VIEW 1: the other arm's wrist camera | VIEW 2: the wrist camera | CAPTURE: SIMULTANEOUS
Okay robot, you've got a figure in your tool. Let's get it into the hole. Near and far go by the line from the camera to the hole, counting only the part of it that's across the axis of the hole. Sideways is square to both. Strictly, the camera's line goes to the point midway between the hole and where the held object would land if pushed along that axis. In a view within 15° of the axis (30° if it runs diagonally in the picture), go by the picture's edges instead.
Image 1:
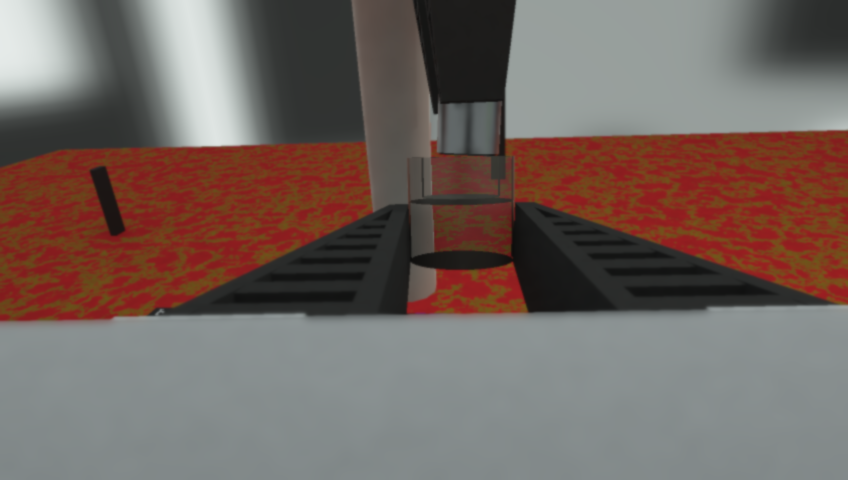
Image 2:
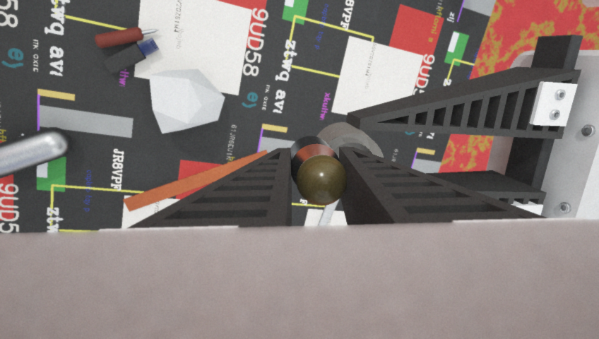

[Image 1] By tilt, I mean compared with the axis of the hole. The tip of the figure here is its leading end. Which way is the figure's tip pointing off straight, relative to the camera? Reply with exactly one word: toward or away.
away
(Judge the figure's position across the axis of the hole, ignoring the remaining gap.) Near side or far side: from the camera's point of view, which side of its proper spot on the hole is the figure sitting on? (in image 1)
Far side
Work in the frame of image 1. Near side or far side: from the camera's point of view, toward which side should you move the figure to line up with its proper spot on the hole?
Near side
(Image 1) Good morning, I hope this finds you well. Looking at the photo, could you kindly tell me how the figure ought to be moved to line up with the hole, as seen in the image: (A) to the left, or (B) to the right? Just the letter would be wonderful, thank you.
A
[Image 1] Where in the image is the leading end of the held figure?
(467, 154)
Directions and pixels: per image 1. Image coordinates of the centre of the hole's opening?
(460, 157)
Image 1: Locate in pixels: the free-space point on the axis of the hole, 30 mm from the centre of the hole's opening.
(459, 19)
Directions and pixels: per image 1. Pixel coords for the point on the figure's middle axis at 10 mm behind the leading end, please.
(469, 115)
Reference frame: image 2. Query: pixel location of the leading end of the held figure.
(309, 157)
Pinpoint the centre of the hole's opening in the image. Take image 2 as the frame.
(351, 166)
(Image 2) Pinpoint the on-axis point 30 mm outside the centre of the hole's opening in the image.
(370, 196)
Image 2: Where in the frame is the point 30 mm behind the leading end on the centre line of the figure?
(322, 181)
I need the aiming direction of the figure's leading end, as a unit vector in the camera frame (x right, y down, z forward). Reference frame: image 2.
[-0.10, -0.25, 0.96]
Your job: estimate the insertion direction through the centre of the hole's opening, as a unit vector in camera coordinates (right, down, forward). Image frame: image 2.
[-0.06, -0.29, 0.95]
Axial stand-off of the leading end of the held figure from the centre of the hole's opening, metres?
0.001 m
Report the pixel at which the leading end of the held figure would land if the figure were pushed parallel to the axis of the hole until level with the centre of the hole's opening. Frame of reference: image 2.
(309, 157)
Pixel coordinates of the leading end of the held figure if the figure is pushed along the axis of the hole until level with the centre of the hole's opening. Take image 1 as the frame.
(467, 157)
